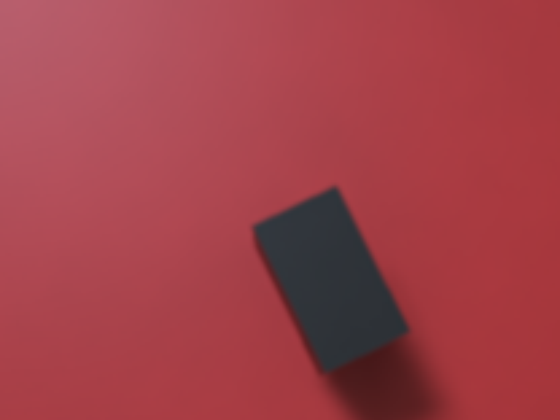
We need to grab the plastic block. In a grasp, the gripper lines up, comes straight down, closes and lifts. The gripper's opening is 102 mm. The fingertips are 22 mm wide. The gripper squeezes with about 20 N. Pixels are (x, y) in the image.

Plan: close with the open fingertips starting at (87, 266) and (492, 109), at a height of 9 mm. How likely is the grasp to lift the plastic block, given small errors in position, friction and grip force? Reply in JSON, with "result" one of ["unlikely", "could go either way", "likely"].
{"result": "could go either way"}
